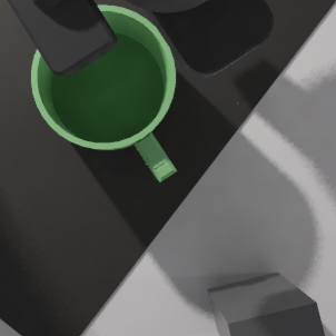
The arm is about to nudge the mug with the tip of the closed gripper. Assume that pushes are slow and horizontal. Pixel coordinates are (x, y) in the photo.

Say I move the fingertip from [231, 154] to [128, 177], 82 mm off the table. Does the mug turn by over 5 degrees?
Yes
